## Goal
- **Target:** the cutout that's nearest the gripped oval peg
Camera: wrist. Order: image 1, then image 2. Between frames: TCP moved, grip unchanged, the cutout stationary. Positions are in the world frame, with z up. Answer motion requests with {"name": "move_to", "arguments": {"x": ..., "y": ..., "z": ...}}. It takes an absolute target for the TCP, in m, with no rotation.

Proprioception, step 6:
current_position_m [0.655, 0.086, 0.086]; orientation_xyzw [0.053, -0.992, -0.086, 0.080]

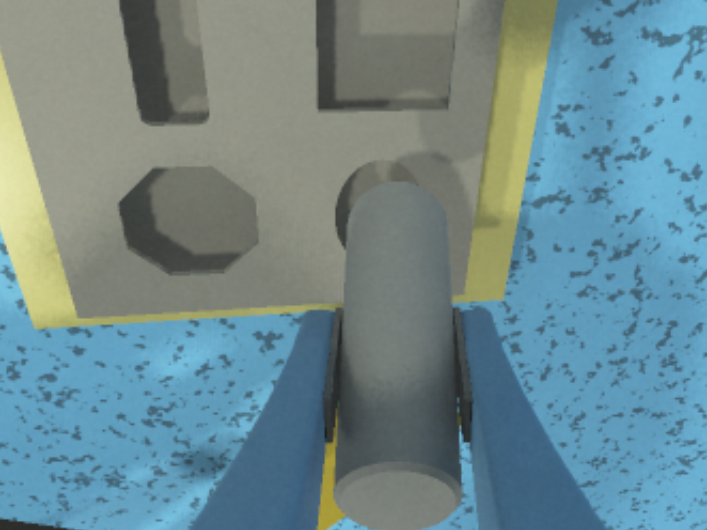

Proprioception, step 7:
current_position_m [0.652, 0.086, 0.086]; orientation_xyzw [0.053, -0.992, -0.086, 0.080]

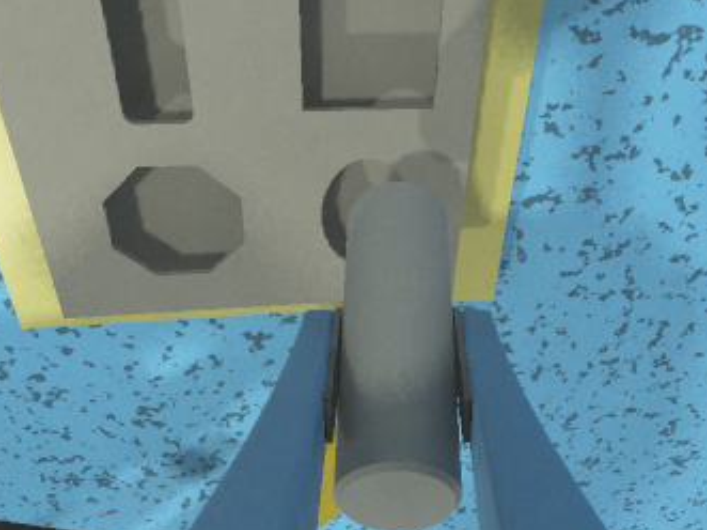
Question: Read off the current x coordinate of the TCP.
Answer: 0.652
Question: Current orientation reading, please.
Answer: [0.053, -0.992, -0.086, 0.080]
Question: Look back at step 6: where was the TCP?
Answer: [0.655, 0.086, 0.086]
